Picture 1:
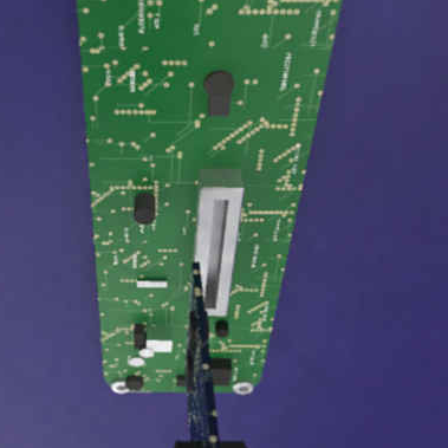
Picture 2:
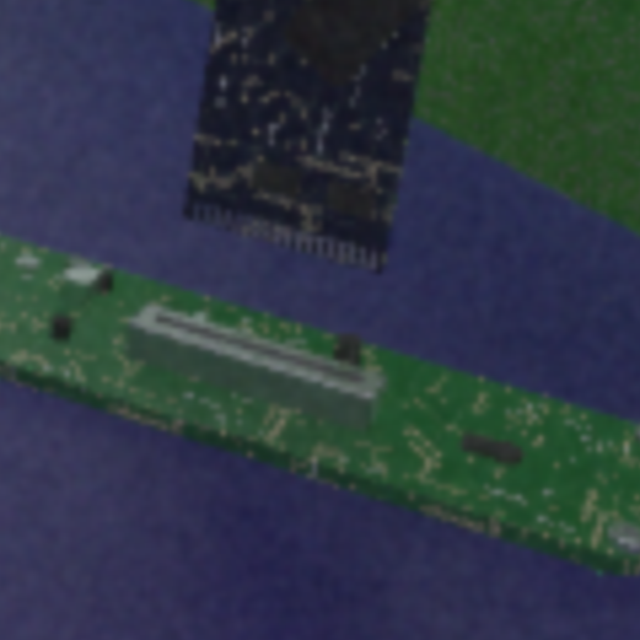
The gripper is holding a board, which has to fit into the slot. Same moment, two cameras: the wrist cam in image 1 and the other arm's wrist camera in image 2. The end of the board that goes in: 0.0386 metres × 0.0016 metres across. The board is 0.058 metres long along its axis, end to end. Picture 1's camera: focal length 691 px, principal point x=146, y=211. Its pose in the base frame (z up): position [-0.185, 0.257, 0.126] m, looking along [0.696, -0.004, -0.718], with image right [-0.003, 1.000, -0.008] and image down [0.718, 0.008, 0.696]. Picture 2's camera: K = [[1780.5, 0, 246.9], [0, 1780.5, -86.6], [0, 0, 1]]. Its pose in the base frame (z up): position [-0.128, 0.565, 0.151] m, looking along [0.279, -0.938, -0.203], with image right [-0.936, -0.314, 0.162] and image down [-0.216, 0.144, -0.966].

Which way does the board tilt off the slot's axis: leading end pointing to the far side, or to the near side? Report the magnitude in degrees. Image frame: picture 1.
0°
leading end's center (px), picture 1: x=191, y=317
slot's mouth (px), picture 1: x=215, y=258
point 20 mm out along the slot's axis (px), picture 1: x=220, y=324
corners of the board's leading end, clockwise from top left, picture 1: x=192, y=261, x=199, y=261, x=190, y=364, x=184, y=364
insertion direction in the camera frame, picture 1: [0.01, -0.70, 0.72]
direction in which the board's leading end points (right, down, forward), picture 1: [-0.03, -0.70, 0.72]
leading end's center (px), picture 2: x=281, y=244
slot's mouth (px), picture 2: x=256, y=348
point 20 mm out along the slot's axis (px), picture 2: x=274, y=245
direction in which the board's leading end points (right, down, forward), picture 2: [-0.15, 0.96, 0.24]
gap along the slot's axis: 17.8 mm
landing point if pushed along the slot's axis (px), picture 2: x=265, y=334
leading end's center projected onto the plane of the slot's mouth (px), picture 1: x=188, y=259
